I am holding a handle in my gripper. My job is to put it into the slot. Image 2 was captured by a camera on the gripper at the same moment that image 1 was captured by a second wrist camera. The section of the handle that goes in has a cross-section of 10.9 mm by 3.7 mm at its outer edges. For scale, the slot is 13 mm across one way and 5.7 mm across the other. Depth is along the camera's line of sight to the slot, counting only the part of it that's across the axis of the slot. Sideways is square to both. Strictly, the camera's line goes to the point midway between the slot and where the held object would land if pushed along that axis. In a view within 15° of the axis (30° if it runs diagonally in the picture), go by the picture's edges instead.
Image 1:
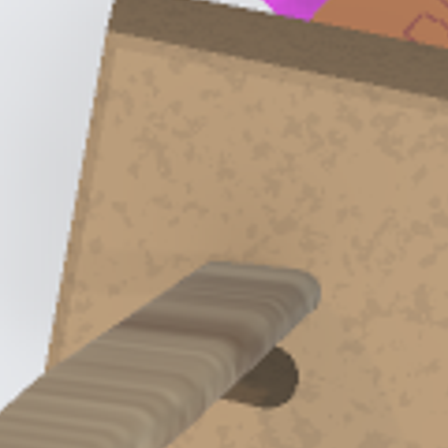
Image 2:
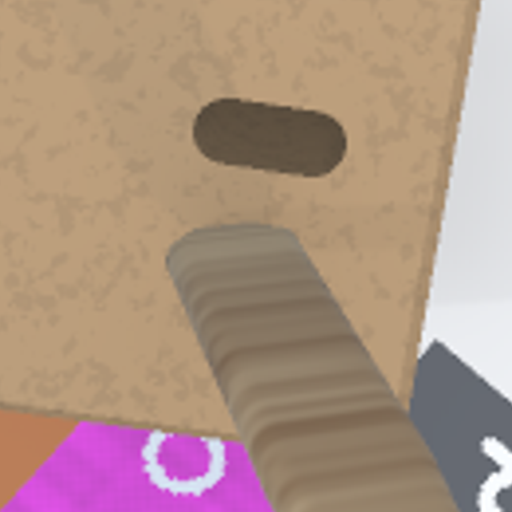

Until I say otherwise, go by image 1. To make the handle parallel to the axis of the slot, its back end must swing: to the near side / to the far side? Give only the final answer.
far side
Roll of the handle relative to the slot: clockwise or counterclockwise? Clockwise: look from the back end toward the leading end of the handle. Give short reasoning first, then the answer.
Across its leading end, its midline runs from [269, 291] to [269, 265]
Matched to the slot, that would run from [266, 290] to [271, 266]
So it's rolled about 10° counterclockwise
=> counterclockwise
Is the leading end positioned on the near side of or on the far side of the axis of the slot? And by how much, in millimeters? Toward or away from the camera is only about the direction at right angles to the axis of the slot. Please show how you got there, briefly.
Image 1: leading end at [269, 278], slot at [225, 366]
Image 2: leading end at [224, 237], slot at [270, 137]
Let g be the gap along the axis, d the offset away from image 1's camera, and s the offset to the right in image 1
s ≈ 4.9 mm
In image 1 it looks -7.2 mm out along the axis: 0.28 g + 0.96 d - 0.04 s = -7.2
In image 2 it looks 9.0 mm out along the axis: 0.26 g - 0.85 d + 0.46 s = 9.0
Solving: g = 1.1 mm, d = -7.6 mm
=> 7.6 mm to the near side
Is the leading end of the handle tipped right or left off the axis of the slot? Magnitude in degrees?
15 degrees right
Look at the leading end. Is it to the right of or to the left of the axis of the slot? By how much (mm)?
4.9 mm right
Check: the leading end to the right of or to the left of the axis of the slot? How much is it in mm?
4.9 mm right
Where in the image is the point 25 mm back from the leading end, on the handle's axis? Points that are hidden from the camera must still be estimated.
[193, 338]
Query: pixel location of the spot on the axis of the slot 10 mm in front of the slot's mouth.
[228, 402]
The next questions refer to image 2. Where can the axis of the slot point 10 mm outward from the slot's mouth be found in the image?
[258, 168]
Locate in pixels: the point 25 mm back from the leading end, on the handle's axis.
[282, 347]
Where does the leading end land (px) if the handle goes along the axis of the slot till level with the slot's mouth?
[225, 233]
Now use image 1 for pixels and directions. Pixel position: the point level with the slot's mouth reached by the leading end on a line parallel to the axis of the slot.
[268, 275]
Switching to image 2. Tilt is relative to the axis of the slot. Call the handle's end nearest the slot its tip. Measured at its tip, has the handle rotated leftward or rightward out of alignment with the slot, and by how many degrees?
Leftward, 16°
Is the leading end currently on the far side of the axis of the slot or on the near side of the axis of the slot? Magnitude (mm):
9.0 mm to the far side
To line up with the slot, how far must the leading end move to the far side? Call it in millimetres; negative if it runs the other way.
-9.0
